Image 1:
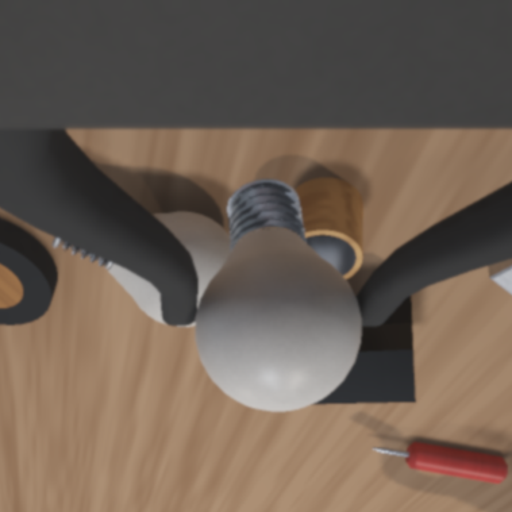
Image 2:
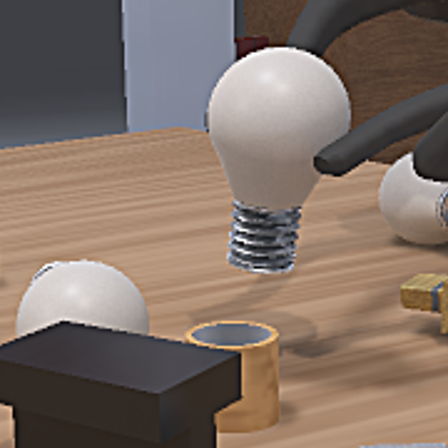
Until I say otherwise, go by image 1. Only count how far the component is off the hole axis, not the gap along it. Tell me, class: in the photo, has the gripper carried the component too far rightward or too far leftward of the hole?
It has carried it too far leftward.

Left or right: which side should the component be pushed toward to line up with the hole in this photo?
right

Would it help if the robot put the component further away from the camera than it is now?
Yes

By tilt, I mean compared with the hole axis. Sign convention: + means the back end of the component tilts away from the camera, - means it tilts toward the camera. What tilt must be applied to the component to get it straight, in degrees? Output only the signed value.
+2

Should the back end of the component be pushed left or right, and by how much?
Left, 9°
